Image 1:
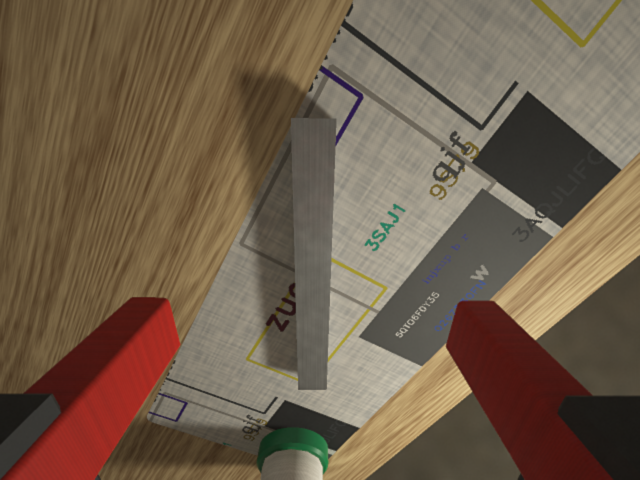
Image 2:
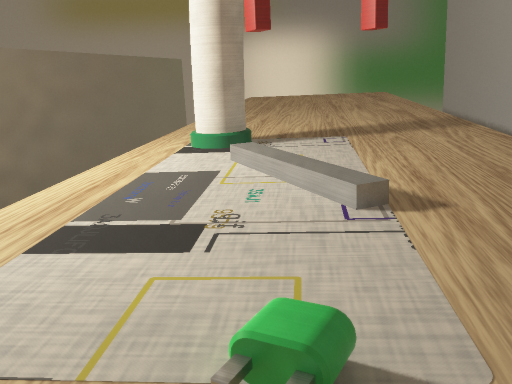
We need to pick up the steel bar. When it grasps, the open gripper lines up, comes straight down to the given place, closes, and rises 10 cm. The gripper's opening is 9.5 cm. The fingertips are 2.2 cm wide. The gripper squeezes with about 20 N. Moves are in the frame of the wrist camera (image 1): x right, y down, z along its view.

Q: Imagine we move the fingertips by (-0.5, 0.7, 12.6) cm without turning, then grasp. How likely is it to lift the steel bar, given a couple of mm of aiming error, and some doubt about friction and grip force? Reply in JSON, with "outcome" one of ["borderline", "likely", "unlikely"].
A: {"outcome": "borderline"}

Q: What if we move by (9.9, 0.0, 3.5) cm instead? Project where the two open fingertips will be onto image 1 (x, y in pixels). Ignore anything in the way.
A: (422, 299) and (616, 301)

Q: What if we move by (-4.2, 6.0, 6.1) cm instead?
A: (163, 392) and (326, 393)
